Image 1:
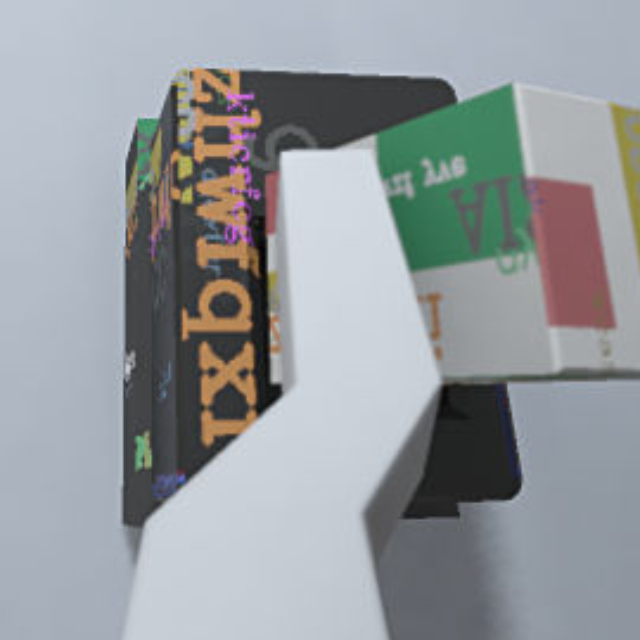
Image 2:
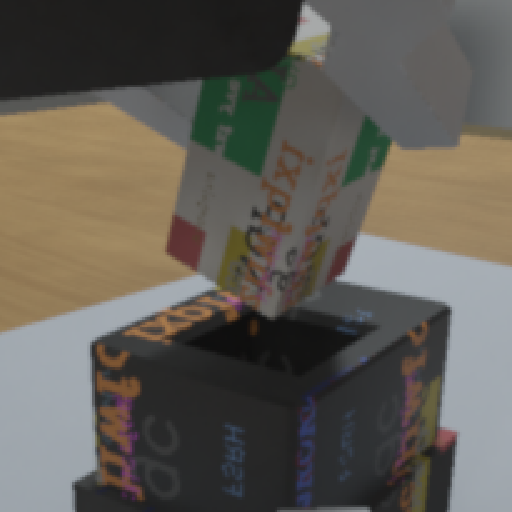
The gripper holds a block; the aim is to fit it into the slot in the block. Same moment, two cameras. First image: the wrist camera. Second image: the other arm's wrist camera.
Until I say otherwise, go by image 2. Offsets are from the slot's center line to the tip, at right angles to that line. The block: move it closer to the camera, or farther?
Closer

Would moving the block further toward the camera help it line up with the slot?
Yes

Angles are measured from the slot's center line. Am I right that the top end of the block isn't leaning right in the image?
No

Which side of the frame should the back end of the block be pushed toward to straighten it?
Left

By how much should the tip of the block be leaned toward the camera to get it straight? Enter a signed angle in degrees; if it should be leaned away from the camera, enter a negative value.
15°

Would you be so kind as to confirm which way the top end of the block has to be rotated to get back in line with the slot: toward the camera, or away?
Away

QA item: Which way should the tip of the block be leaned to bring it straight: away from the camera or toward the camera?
The tip should be leaned 15° toward the camera.

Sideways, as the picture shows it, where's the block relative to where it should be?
Too far left

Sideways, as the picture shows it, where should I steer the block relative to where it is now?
Further right
